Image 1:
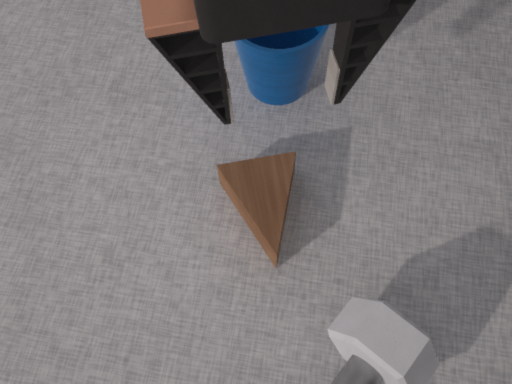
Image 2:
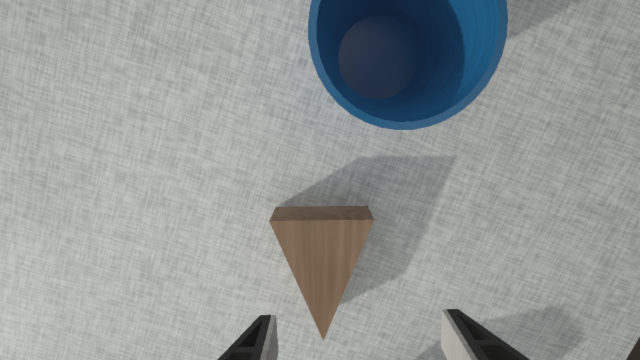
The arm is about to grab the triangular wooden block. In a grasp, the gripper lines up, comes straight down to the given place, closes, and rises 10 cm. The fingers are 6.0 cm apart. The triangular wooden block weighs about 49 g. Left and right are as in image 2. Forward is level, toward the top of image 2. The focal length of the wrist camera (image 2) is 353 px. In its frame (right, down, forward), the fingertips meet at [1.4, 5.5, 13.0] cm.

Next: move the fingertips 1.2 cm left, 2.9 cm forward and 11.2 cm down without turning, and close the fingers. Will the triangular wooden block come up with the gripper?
No

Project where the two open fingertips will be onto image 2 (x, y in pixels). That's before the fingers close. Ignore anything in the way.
[280, 190] and [370, 186]

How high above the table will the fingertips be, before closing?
0.6 cm
